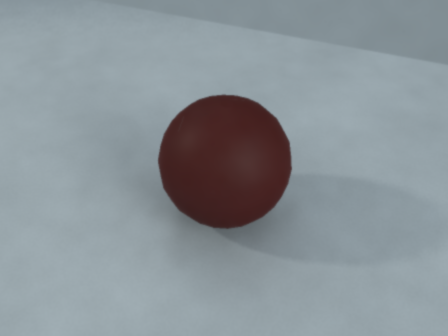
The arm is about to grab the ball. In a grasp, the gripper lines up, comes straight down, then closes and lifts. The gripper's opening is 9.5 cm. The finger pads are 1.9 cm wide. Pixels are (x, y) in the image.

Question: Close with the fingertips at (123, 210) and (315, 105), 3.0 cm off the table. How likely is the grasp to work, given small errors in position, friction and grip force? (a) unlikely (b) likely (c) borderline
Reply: b
